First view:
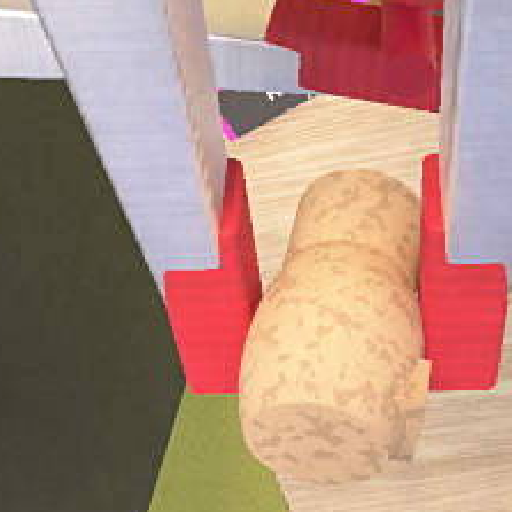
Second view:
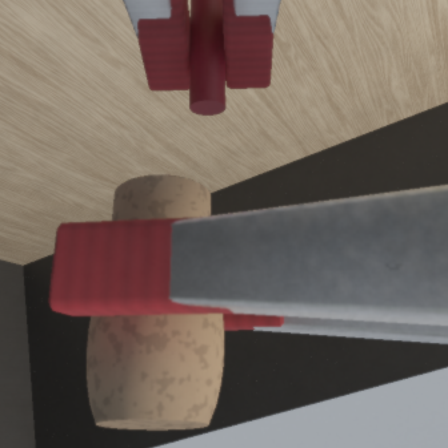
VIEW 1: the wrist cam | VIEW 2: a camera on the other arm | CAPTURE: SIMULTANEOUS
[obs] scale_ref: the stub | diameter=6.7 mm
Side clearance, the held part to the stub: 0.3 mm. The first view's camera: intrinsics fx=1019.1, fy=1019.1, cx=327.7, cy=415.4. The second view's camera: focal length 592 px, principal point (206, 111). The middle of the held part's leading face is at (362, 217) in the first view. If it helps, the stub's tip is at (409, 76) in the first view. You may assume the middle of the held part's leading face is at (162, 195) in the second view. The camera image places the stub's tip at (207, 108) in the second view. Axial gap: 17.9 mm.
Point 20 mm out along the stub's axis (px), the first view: (413, 188)
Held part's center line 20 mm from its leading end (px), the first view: (336, 345)
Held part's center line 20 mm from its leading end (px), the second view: (157, 321)
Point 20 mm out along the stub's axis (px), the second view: (208, 215)
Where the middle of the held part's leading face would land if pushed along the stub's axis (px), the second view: (165, 97)
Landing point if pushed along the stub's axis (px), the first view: (362, 119)
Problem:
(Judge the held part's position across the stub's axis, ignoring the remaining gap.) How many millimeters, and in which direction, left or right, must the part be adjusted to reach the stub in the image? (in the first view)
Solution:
6 mm, right
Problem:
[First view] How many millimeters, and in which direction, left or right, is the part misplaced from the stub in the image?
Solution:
6 mm, left
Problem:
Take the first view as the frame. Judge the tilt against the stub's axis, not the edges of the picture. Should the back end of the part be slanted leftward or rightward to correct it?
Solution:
It should be slanted rightward.
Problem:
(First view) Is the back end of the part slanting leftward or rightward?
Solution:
It slants leftward.
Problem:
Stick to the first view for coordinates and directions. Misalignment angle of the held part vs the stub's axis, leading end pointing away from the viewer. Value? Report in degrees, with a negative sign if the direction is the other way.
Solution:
+1
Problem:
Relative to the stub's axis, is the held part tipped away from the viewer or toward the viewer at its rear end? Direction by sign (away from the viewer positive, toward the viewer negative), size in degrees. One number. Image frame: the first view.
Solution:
-1
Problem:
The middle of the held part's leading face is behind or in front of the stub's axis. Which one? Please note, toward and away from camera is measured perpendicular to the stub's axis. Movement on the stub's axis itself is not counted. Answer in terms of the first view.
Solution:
Behind
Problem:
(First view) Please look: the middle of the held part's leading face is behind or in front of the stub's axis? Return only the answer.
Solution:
Behind
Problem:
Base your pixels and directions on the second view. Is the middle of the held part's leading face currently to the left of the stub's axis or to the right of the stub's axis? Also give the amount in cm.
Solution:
0.8 cm left
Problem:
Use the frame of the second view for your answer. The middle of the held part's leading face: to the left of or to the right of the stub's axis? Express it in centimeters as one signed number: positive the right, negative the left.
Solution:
-0.8
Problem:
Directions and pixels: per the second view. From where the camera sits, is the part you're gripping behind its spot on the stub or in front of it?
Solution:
In front
